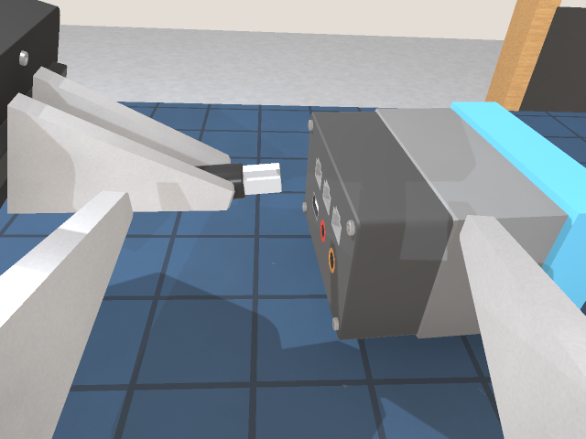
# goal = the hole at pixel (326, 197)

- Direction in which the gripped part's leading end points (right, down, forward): [1.00, -0.08, 0.04]
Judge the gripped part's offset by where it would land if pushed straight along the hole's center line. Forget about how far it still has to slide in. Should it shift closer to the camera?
No
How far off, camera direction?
7.9 mm too close to the camera.
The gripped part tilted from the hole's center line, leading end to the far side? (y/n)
No
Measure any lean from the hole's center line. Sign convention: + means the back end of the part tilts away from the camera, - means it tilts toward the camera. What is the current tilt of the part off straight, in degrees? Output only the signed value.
+5.1
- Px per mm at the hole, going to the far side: 0.5
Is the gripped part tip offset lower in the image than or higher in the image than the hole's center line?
Higher
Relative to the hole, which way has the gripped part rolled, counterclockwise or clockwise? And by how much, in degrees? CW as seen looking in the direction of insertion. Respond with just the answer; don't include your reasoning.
Clockwise, 0.8°
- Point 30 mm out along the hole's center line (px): (257, 200)
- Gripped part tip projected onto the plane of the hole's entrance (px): (330, 176)
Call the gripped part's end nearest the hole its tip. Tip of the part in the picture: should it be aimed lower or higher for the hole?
lower
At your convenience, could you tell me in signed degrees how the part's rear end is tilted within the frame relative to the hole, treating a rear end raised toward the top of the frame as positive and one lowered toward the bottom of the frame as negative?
-2.8°
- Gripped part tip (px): (280, 177)
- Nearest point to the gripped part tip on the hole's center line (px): (279, 199)
